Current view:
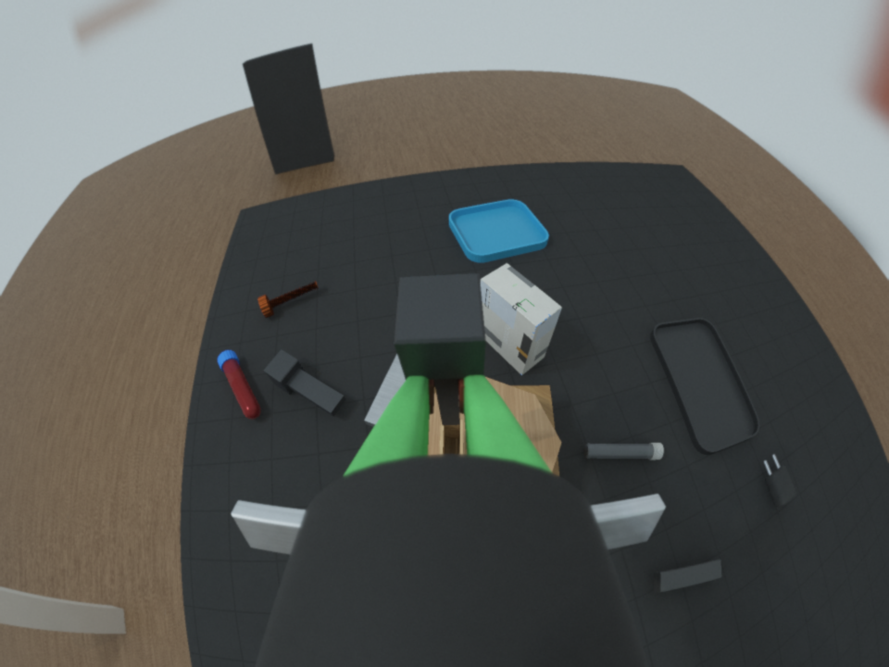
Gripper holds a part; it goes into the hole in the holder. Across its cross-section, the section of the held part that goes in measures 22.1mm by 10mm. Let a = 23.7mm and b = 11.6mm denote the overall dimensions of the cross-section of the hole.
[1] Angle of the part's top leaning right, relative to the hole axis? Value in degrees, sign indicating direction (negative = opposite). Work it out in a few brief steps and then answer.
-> Tip at [450, 407]
50 mm back along its center line: [445, 363]
If it were straight, that would be at [449, 361]
The difference has a component of 3.8 px left
At about 2.22 px/mm, that's 3.8 / 2.22 = 1.7 mm
Its top leans asin(1.7 / 50) = 2° that way, so its tip points right
So: -2
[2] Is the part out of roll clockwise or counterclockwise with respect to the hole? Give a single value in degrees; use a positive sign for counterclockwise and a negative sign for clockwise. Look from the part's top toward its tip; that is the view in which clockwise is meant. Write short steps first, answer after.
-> Across its tip, its midline runs from [442, 407] to [459, 406]
Matched to the hole, that would run from [442, 407] to [459, 407]
So it's rolled about 2° counterclockwise
So: +2
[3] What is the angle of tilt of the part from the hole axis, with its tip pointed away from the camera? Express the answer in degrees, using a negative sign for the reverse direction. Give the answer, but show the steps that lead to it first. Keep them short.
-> If it were straight, the part would be seen about 24° from end-on
It's seen about 23° from end-on
Its top leans 24 - 23 = 1° towards the camera, so its tip points away from the camera
So: +1
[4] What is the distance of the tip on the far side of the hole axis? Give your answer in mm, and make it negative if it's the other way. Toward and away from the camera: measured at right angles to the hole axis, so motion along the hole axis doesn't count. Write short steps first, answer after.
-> Tip at [450, 407], hole at [451, 438]
Gap along the axis ≈ 45.3 mm
Pushed straight in, it lands at [451, 434]
Its miss has a component of 4.2 px away from the camera
Scale that way ≈ 1.38 px/mm
Offset = 4.2 / 1.38 = 3.0 mm
So: +3.0
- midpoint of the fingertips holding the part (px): [446, 368]
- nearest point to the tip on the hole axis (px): [451, 412]
